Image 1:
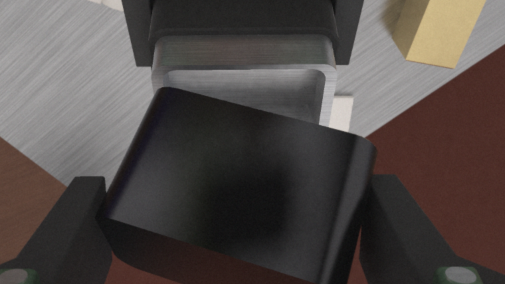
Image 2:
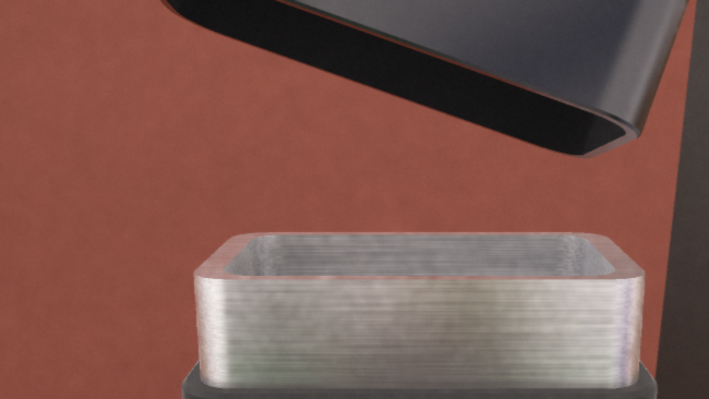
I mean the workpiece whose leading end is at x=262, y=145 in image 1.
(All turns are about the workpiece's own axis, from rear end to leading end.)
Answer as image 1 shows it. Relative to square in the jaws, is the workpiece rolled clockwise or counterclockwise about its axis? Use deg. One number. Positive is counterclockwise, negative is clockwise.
2
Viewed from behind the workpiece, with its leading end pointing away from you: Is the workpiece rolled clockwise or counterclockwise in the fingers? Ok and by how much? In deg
2 deg counterclockwise
